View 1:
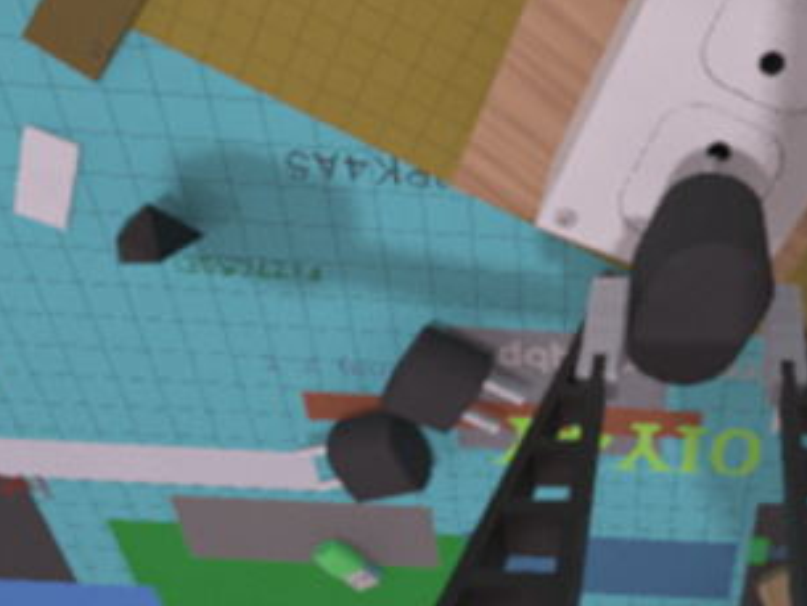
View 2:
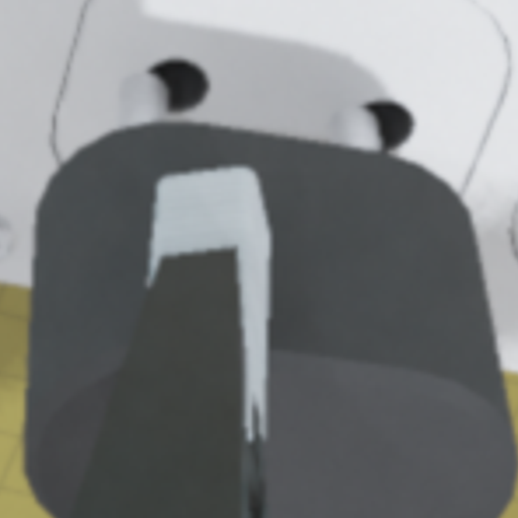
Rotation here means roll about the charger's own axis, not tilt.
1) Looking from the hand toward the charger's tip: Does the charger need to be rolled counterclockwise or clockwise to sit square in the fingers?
Counterclockwise
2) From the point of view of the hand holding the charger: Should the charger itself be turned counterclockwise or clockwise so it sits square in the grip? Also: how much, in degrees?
Counterclockwise, 23.4°
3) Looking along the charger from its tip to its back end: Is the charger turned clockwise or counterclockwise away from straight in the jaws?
Counterclockwise
